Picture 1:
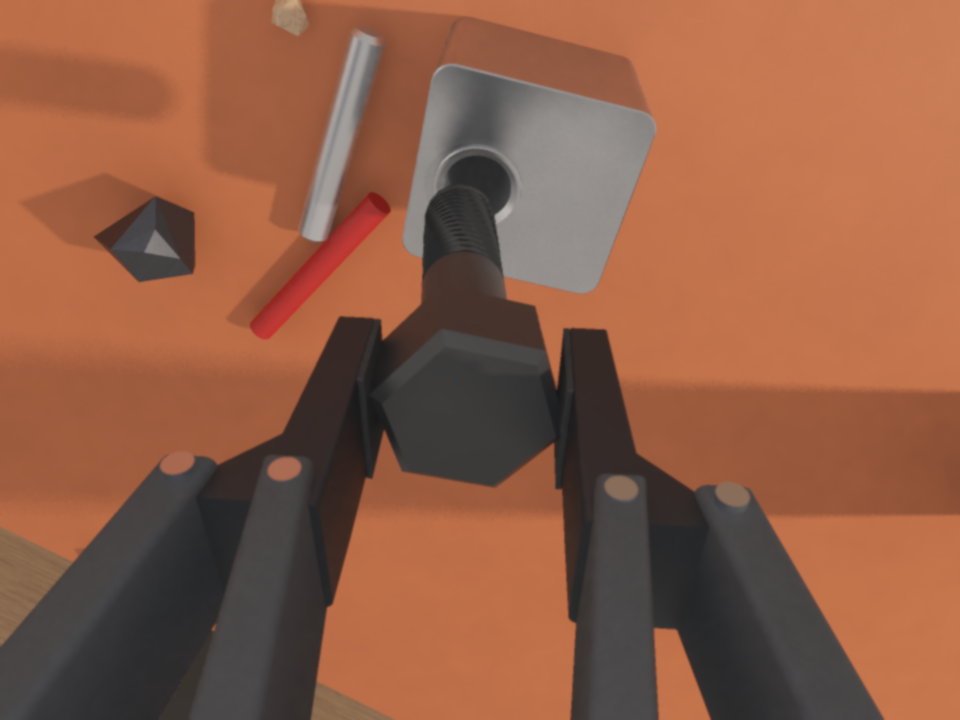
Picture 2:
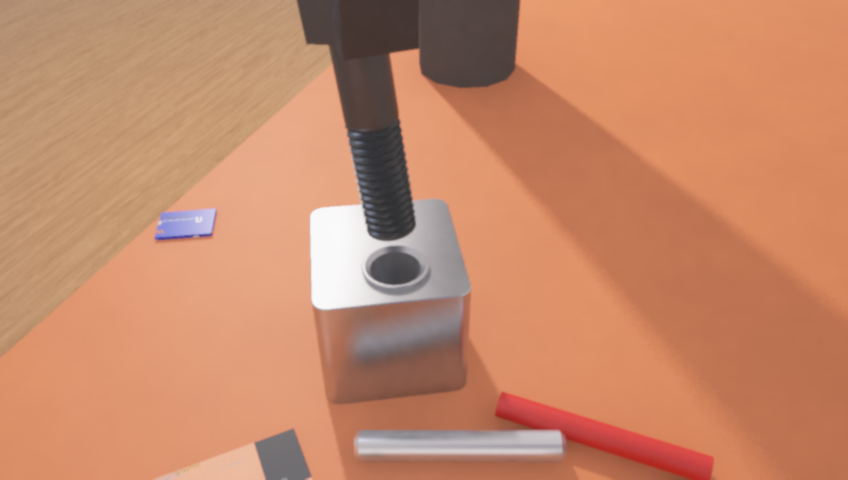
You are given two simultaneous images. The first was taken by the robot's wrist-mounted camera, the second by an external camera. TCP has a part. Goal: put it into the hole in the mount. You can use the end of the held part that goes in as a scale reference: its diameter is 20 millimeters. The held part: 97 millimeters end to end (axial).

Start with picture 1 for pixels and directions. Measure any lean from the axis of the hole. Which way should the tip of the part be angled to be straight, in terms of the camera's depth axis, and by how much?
Toward the camera, 6°

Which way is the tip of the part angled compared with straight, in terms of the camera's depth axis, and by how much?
Away from the camera, 6°

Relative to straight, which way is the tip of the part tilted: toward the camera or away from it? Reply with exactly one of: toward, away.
away

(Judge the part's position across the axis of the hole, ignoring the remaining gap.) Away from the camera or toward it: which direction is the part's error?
Toward the camera.

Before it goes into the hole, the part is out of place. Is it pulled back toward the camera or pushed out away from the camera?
Pulled back

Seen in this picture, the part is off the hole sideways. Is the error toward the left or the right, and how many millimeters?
Toward the left, 3.8 mm

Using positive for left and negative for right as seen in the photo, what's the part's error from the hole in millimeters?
+3.8 mm

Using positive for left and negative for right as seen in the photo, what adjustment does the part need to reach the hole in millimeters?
-3.8 mm

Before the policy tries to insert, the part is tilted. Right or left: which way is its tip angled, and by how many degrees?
Left, 5 degrees
